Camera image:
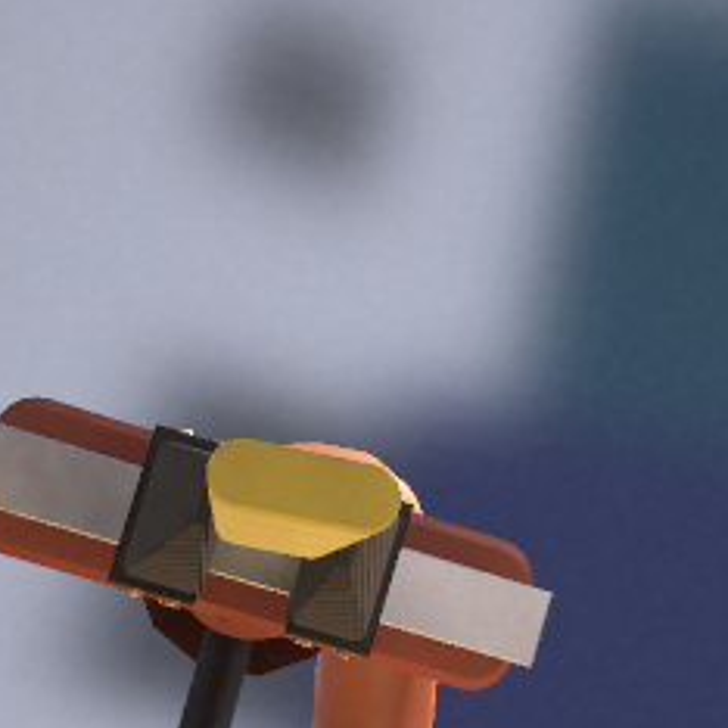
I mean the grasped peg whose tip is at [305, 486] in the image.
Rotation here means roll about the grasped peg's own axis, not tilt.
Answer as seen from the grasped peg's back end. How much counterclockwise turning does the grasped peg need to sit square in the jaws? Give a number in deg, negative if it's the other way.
+6
